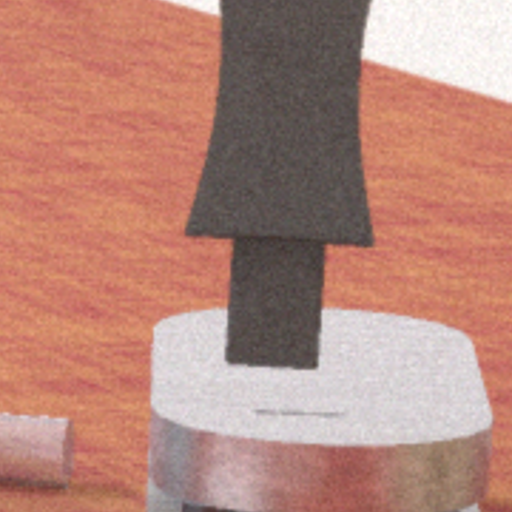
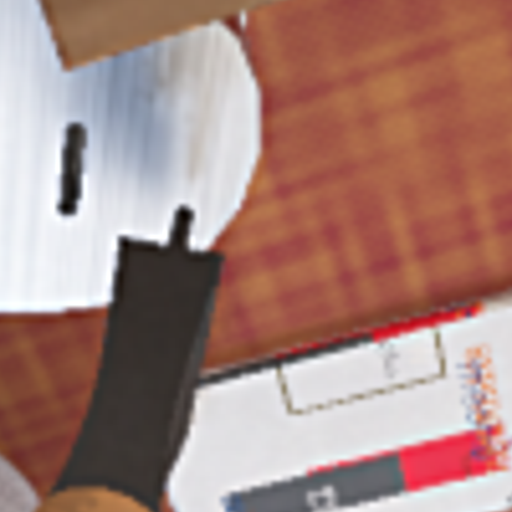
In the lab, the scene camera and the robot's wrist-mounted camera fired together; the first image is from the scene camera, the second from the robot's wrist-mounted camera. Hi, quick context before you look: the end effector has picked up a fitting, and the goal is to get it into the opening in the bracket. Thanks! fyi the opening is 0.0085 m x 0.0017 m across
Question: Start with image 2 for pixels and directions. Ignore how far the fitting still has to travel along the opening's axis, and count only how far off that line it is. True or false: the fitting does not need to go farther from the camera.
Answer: True

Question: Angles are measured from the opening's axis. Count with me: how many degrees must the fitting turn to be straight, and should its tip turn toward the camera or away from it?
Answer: 4 degrees, toward the camera.

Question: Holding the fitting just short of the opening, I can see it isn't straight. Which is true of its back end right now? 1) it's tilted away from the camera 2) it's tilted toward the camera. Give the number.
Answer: 2

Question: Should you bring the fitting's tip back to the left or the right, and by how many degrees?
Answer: The left, 12°

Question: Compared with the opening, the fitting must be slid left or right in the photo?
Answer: Left

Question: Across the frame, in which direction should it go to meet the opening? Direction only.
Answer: left

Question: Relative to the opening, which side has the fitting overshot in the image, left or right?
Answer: Right
